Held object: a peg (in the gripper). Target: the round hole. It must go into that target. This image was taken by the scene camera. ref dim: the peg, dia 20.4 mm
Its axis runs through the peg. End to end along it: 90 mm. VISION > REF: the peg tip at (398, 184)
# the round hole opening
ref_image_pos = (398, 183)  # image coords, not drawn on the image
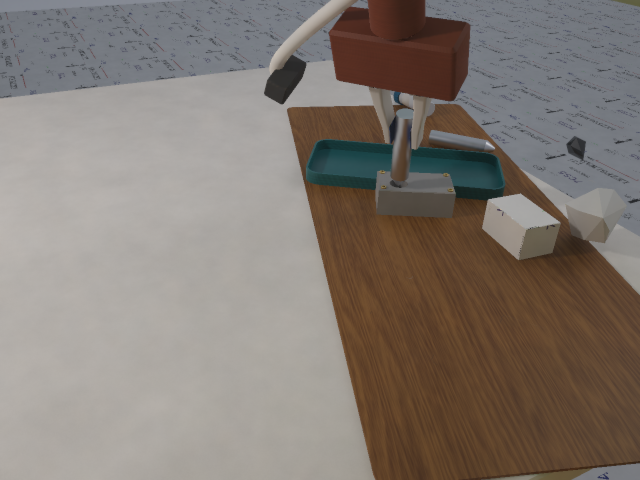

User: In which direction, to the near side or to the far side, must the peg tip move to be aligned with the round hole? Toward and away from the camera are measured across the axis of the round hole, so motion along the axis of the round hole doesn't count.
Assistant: Far side
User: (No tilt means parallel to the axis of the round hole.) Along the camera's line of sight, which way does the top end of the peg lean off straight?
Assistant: Toward the camera
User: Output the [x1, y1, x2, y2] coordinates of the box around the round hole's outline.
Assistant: [389, 179, 407, 187]
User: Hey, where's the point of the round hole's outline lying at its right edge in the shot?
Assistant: (407, 184)
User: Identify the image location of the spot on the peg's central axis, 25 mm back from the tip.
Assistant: (400, 166)
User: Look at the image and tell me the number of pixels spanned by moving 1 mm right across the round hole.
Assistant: 0.9
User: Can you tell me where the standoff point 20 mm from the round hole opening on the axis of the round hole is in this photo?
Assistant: (400, 167)
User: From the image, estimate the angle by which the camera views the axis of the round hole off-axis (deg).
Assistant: 63
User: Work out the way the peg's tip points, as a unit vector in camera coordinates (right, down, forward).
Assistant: [0.00, 0.73, 0.69]
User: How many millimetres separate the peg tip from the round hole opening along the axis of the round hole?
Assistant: 2.7 mm
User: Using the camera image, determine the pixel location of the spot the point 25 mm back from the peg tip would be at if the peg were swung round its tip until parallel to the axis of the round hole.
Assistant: (400, 163)
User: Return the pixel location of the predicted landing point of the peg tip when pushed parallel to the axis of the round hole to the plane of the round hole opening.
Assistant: (398, 186)
